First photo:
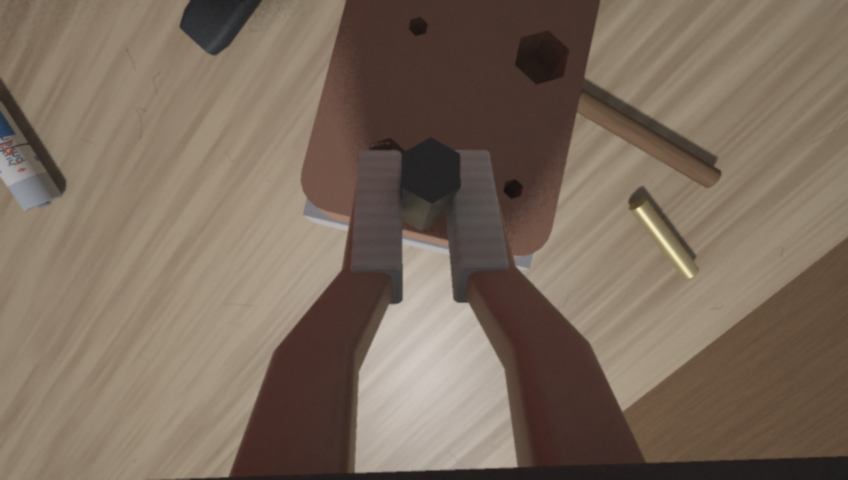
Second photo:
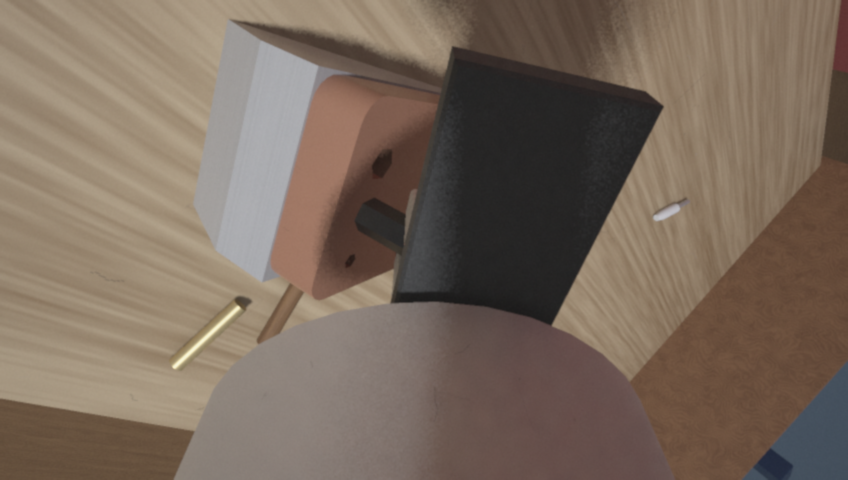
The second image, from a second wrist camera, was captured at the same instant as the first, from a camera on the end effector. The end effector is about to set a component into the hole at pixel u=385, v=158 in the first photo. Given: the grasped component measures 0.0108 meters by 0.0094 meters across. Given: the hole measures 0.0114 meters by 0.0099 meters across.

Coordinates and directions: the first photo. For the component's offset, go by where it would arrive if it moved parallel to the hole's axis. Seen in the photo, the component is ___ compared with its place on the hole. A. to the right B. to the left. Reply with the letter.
A

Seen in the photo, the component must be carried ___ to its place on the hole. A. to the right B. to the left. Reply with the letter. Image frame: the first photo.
B

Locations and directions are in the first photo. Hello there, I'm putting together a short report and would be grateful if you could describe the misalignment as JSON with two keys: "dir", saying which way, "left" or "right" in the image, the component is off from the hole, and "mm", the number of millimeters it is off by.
{"dir": "right", "mm": 9}

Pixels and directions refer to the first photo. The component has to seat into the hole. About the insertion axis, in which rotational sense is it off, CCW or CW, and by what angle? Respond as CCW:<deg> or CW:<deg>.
CCW:14

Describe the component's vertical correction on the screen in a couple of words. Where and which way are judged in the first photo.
Move it up

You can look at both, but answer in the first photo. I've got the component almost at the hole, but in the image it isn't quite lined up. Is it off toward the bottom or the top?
bottom

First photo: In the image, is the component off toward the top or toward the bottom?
Bottom
